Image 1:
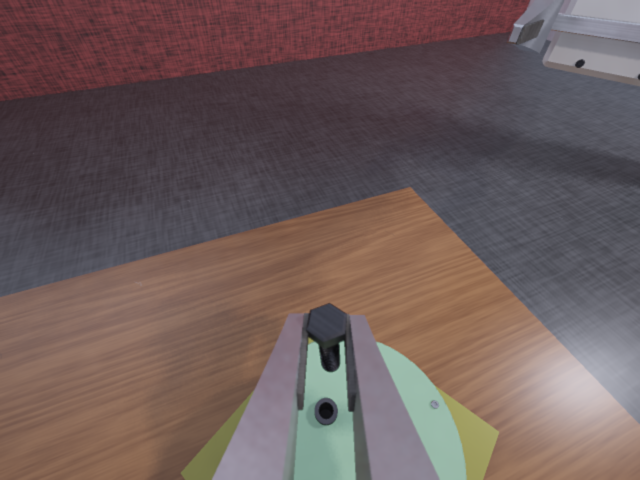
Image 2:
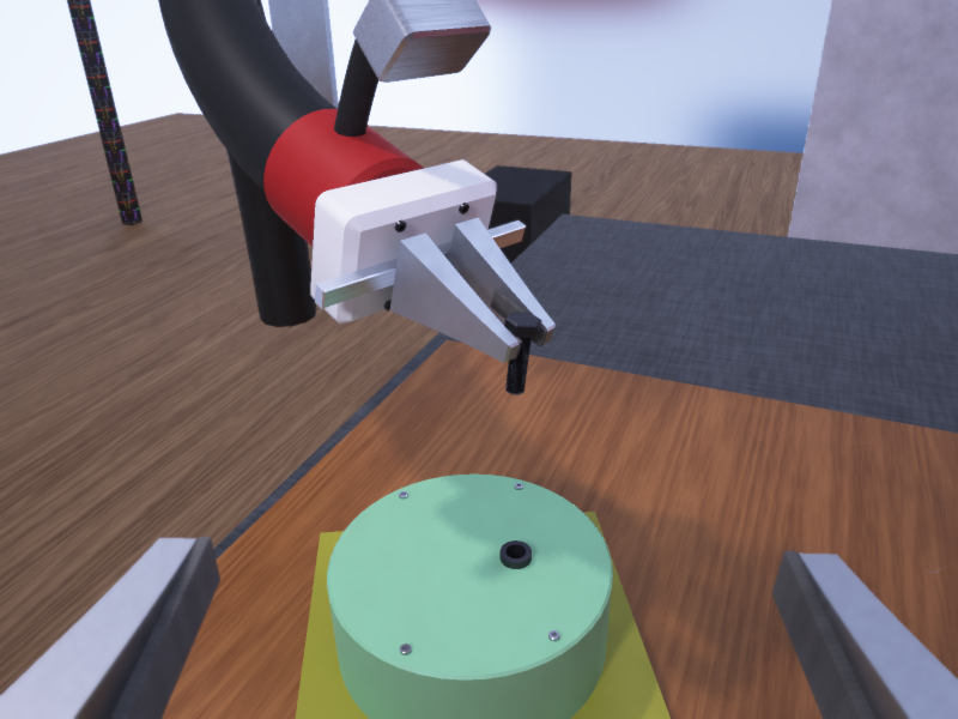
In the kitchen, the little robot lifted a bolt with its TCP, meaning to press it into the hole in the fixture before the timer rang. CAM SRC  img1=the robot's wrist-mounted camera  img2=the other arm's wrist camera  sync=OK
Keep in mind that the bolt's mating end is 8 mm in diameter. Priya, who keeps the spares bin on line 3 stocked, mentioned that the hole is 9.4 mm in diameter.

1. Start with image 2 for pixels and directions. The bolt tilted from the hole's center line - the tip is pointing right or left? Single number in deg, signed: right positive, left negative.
-6
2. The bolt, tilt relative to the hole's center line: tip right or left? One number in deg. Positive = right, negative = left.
-6
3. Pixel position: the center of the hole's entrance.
(515, 551)
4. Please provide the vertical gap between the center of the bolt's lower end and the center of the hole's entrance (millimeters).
84.8 mm
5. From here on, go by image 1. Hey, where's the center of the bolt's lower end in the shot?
(330, 362)
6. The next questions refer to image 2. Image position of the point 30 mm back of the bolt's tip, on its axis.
(523, 323)
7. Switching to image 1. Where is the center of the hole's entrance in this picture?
(326, 410)
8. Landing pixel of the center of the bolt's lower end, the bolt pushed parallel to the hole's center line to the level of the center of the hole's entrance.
(326, 412)
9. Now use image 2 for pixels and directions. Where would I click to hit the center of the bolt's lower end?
(514, 390)
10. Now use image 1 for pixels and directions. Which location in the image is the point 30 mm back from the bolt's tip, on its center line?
(326, 323)
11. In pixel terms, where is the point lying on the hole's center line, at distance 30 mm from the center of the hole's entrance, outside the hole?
(327, 397)
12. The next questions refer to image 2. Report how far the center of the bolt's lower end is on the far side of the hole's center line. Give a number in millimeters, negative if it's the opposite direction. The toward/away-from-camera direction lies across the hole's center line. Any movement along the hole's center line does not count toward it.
+0.6
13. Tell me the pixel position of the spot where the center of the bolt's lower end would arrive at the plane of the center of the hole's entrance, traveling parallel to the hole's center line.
(513, 550)
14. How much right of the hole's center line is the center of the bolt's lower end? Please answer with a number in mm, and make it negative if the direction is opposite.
-1.0
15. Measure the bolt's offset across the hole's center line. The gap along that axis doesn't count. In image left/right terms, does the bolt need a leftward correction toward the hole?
No
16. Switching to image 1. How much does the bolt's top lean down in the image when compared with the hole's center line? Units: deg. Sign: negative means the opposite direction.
-4
